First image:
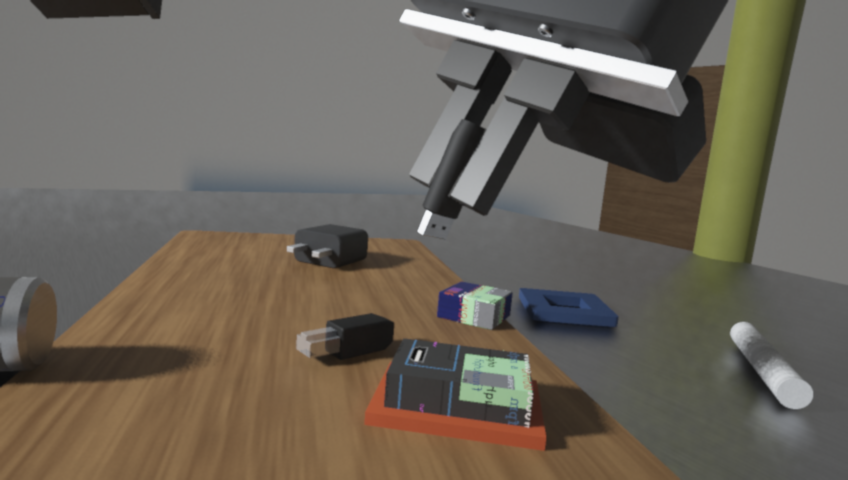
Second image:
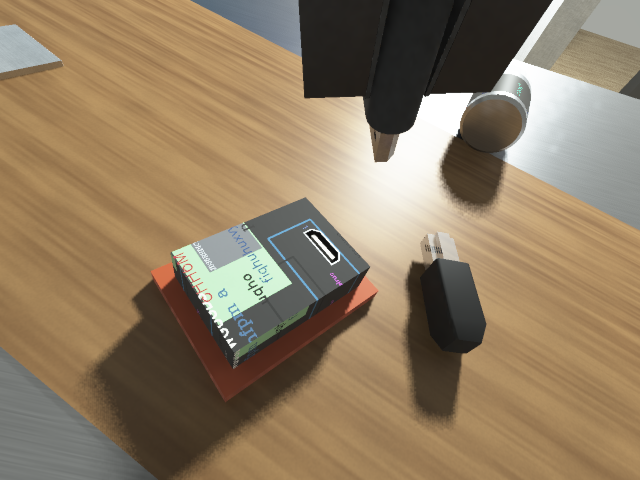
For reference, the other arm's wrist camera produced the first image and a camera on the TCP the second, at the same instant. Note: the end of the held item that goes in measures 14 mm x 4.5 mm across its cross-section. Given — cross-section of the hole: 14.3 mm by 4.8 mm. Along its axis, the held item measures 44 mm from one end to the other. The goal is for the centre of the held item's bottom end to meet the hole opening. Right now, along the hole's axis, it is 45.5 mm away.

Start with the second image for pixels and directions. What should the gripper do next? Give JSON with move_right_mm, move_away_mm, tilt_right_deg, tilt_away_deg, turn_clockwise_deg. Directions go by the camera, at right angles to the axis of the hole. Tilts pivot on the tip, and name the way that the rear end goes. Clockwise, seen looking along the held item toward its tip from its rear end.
{"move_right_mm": -3.5, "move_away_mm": 2.5, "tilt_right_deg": 8, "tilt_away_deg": 16, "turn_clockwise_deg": -35}
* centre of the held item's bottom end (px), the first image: [430, 235]
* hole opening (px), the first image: [418, 353]
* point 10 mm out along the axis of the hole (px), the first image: [420, 329]
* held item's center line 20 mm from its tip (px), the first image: [451, 185]
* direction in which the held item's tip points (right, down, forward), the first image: [-0.38, 0.91, 0.18]
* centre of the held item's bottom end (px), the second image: [380, 138]
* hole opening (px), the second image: [323, 245]
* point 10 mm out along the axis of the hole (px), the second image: [330, 225]
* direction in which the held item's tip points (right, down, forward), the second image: [0.00, 0.45, 0.89]
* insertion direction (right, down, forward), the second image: [-0.22, 0.61, 0.76]
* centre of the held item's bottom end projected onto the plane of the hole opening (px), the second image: [331, 254]
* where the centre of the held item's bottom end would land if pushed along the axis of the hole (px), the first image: [420, 350]
